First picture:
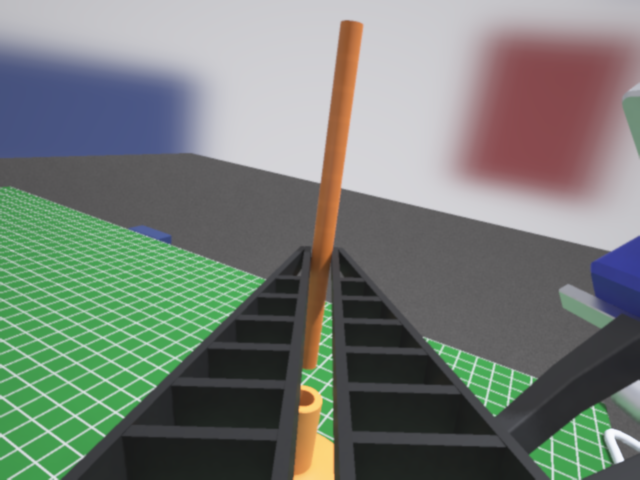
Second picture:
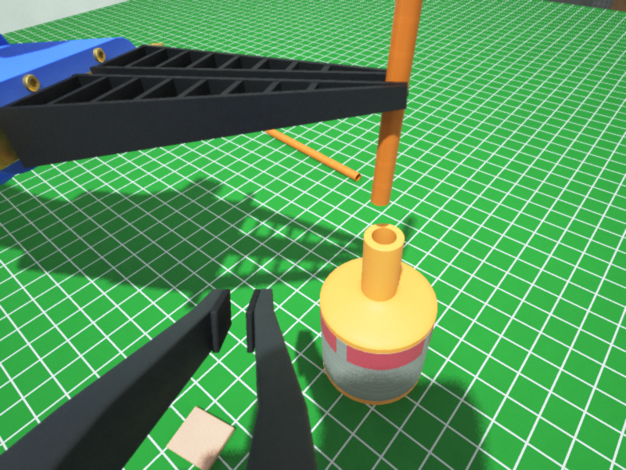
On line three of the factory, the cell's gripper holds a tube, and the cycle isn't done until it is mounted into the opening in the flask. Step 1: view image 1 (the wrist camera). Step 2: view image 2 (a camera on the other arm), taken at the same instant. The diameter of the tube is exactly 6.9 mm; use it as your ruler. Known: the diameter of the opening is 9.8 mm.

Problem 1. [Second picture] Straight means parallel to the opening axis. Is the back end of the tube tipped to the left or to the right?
right

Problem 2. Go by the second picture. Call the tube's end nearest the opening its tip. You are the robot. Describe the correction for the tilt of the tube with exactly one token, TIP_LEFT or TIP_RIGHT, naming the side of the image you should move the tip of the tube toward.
TIP_RIGHT

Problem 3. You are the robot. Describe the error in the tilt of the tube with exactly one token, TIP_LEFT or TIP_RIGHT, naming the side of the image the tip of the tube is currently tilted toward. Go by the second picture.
TIP_LEFT

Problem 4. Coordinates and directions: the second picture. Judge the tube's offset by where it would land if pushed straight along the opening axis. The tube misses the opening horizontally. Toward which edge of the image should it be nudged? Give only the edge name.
right

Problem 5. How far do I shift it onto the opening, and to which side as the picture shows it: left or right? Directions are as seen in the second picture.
2.7 mm to the right

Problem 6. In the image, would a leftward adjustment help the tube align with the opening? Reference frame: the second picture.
No
